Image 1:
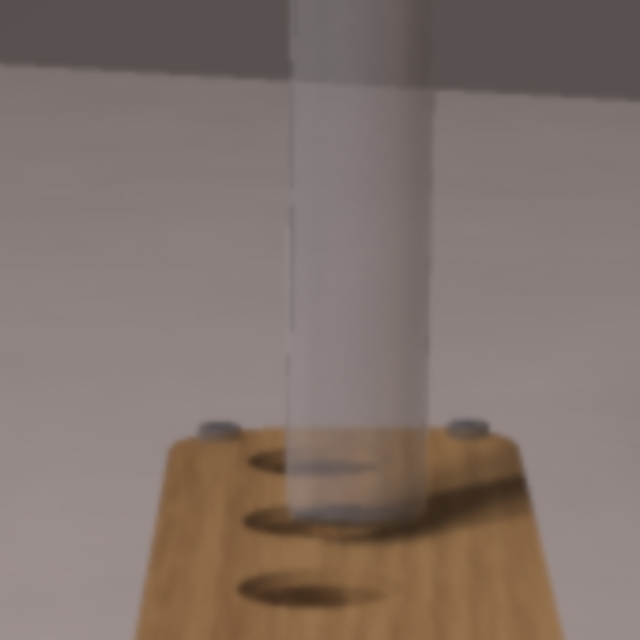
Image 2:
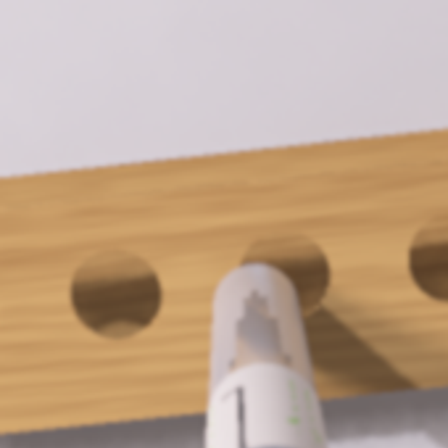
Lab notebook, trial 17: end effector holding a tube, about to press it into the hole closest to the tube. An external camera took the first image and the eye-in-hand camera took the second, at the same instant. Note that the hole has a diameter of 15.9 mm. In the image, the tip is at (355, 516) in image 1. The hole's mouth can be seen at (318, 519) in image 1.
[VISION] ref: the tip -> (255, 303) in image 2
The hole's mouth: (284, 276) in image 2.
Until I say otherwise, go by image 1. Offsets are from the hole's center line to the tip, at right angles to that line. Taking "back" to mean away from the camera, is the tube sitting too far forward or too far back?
too far forward
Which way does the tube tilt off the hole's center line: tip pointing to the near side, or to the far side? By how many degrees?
Near side, 2°
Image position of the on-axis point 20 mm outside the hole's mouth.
(314, 328)
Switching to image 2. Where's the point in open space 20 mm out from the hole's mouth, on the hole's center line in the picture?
(285, 303)
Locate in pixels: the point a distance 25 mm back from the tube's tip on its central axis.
(258, 346)
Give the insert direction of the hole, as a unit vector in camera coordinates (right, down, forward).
[0.00, -0.21, 0.98]
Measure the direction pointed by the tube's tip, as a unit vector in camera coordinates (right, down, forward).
[-0.04, -0.24, 0.97]
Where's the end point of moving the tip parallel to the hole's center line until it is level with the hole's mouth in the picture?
(255, 301)
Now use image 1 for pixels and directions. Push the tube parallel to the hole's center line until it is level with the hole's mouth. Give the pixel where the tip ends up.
(355, 531)
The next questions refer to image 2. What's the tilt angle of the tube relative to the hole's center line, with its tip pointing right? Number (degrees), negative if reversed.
-2
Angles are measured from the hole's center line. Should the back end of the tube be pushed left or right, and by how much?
Left, 2°
